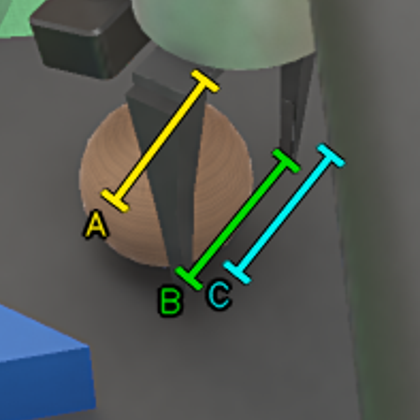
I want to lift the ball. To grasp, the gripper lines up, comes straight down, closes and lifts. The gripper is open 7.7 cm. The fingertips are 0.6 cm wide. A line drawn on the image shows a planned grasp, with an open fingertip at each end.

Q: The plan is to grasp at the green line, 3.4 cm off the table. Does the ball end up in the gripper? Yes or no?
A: No
